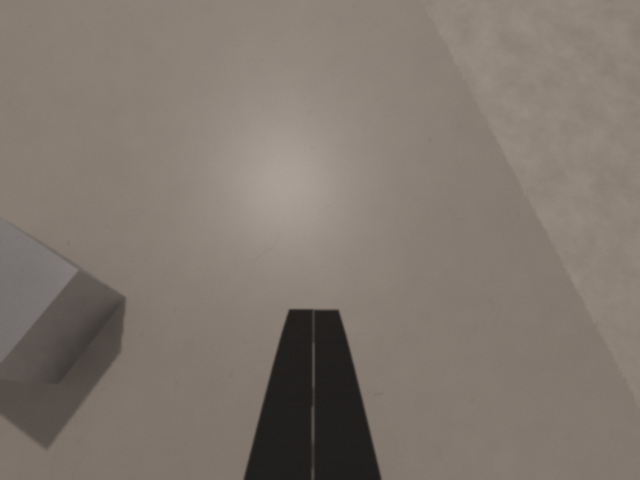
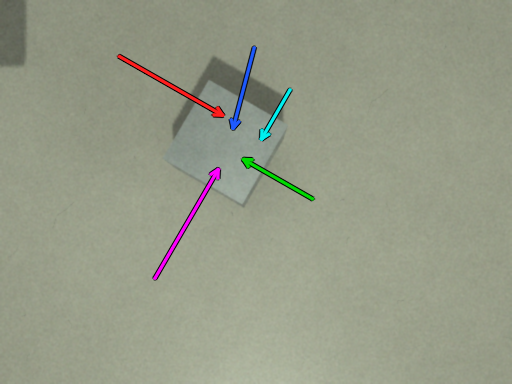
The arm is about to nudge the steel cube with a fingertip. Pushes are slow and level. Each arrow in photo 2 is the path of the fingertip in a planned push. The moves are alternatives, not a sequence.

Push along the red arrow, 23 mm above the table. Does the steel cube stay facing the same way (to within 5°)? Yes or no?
No

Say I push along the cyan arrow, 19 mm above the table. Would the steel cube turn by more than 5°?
Yes.
